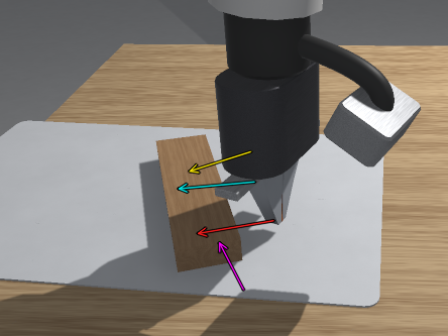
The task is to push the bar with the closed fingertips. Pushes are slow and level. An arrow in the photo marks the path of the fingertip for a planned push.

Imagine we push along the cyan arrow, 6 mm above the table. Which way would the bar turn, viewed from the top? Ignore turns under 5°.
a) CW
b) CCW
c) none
b
